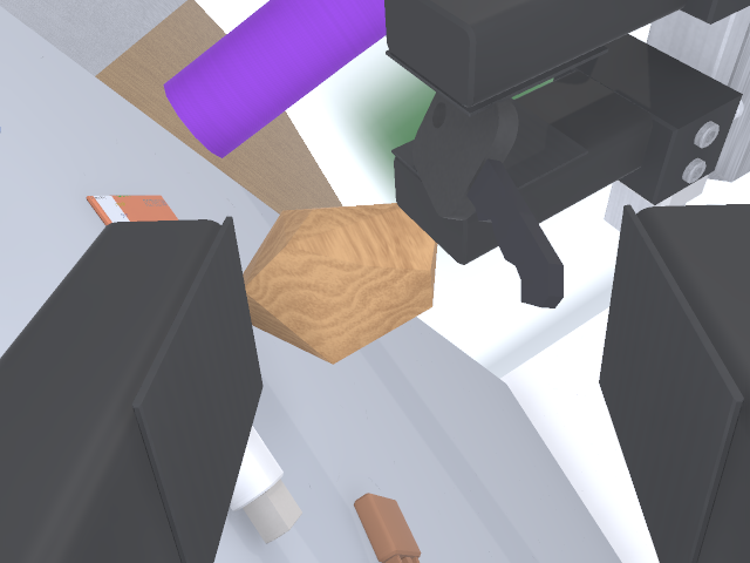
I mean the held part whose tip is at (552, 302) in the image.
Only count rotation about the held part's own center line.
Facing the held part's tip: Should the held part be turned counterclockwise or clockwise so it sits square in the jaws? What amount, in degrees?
Counterclockwise, 25.7 deg
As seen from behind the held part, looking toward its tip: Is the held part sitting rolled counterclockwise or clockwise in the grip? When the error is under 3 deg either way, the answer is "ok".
Counterclockwise
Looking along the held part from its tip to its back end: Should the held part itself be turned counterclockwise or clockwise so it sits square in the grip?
Counterclockwise
